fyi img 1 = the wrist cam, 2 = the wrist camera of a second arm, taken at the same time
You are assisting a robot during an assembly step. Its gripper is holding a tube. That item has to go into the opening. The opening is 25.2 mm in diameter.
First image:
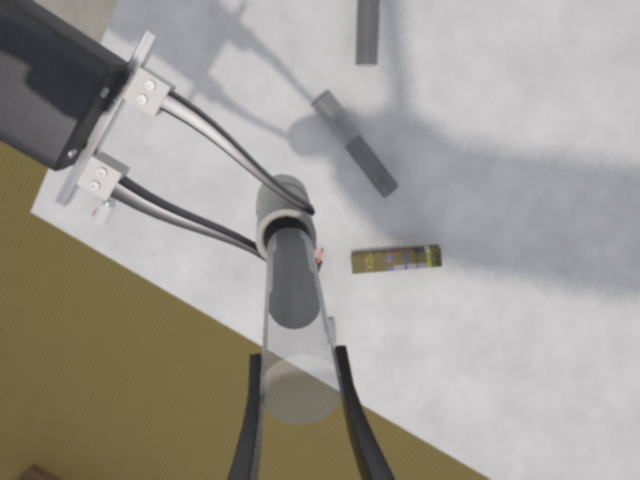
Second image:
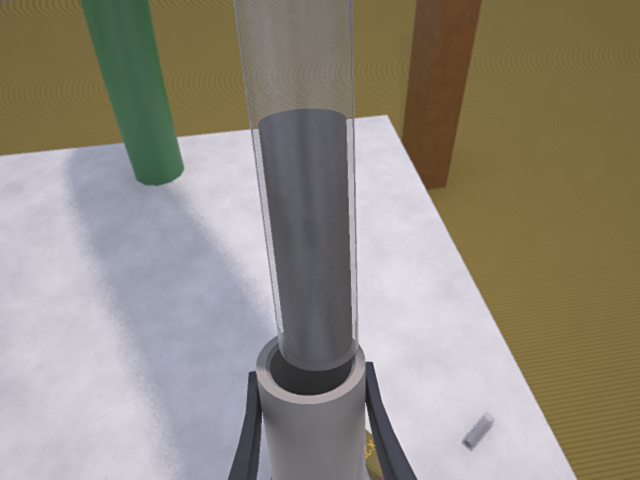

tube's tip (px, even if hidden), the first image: (290, 248)
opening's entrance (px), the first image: (286, 238)
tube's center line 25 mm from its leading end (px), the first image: (291, 265)
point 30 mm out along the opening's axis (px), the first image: (288, 259)
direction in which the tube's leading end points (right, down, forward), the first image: [-0.09, -0.32, 0.94]
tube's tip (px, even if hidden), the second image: (319, 343)
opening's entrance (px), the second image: (310, 361)
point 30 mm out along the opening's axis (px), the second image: (304, 279)
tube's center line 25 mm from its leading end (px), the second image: (314, 277)
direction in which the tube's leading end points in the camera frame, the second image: [0.06, 0.86, 0.51]
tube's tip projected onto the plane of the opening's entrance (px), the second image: (319, 350)
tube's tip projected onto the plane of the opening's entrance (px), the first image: (289, 247)

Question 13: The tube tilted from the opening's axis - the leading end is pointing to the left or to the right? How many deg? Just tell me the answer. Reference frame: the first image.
0.6 deg right

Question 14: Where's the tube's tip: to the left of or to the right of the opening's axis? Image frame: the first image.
right

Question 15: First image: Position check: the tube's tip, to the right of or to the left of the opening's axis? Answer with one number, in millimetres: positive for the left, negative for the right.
-1.5

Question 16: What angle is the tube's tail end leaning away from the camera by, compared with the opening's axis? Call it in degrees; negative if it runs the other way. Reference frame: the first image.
-1.2

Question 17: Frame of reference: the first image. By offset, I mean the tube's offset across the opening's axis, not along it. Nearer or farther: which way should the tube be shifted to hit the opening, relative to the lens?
Nearer

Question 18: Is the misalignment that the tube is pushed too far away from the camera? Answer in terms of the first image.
Yes

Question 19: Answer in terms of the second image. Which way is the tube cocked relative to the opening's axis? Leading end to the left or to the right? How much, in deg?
0.6 deg right

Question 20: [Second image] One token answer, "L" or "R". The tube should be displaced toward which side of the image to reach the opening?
L

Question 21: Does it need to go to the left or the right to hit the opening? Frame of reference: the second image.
left
